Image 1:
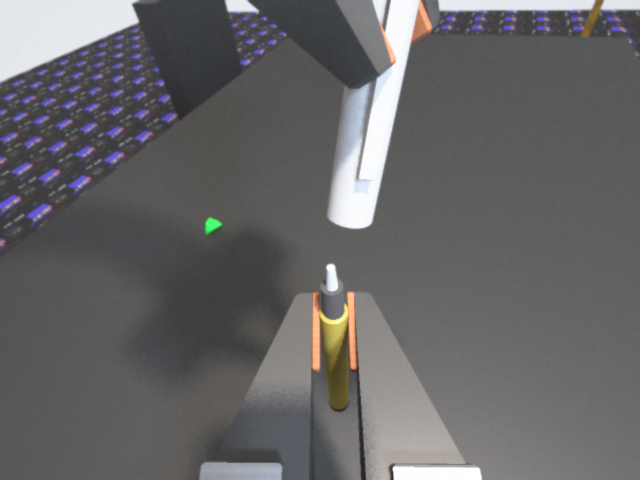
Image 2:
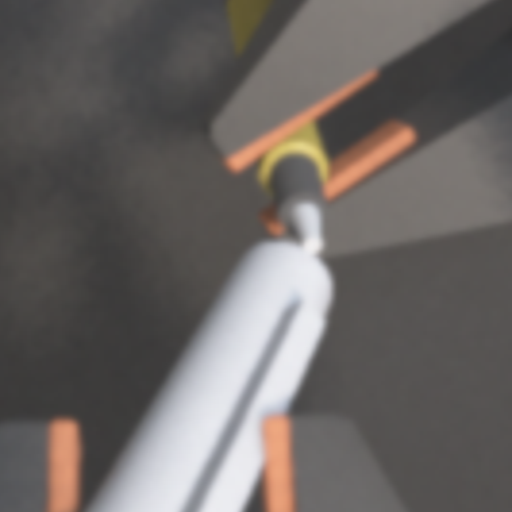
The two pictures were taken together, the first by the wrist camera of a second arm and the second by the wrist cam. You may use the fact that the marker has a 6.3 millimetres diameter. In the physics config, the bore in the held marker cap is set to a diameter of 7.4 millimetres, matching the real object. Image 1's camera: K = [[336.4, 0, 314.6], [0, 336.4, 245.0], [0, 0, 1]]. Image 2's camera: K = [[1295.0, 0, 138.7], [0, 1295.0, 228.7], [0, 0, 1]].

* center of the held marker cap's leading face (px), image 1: [349, 218]
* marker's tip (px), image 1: [330, 267]
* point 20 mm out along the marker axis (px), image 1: [326, 202]
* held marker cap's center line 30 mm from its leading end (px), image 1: [377, 58]
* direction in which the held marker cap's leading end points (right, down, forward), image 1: [-0.11, 0.86, 0.50]
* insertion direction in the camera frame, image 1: [0.07, 0.68, 0.73]
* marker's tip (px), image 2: [312, 245]
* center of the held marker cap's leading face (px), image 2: [283, 284]
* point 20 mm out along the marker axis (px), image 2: [336, 342]
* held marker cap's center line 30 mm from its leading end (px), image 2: [190, 460]
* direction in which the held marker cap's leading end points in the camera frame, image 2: [0.34, -0.43, 0.84]
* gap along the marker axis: 13.2 mm
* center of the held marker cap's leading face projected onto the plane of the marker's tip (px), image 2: [271, 225]
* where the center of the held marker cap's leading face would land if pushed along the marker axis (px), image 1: [349, 258]
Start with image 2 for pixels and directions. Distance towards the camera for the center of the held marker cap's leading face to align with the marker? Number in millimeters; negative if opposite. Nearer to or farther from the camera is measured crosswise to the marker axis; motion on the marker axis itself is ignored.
-3.5
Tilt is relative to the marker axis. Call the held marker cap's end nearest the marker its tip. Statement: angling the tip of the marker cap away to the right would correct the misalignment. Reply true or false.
false
